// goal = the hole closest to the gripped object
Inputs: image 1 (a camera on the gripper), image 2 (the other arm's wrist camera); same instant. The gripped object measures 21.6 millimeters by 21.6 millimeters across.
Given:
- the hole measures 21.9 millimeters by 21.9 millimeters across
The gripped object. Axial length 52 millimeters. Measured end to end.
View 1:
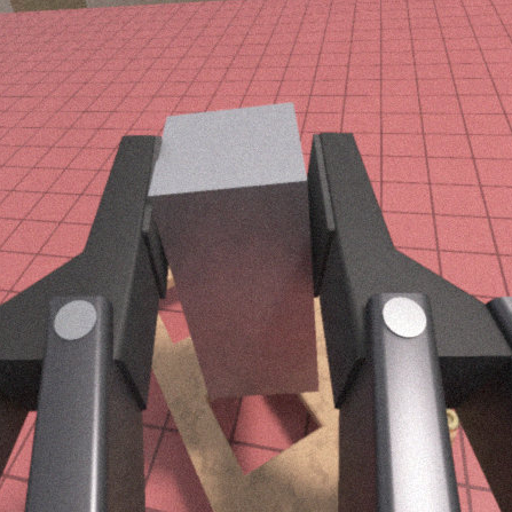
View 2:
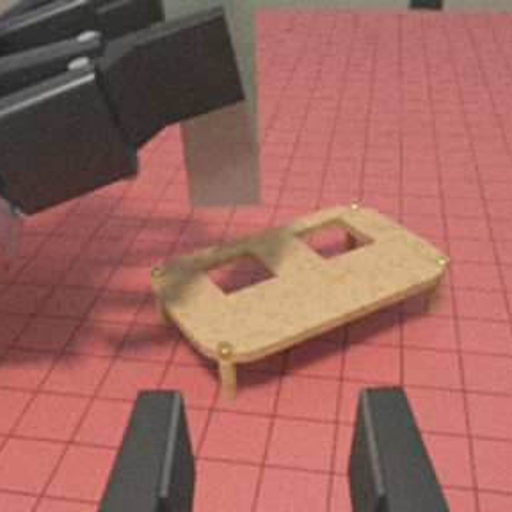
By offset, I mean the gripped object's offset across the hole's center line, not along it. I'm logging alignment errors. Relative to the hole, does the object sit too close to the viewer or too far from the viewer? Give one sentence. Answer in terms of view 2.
It sits too close to the viewer.
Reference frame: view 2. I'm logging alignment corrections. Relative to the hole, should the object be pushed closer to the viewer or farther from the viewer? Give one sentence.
It should be pushed farther from the viewer.
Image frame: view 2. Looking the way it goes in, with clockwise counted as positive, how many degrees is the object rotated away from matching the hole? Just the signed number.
+28.3
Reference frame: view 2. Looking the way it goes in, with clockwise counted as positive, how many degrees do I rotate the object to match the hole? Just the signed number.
-28.3
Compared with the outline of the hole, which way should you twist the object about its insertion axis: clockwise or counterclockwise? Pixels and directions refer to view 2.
Twist it counterclockwise.
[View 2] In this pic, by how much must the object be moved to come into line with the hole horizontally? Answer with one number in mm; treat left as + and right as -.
-2.4 mm
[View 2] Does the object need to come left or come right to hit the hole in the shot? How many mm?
Right, 2.4 mm
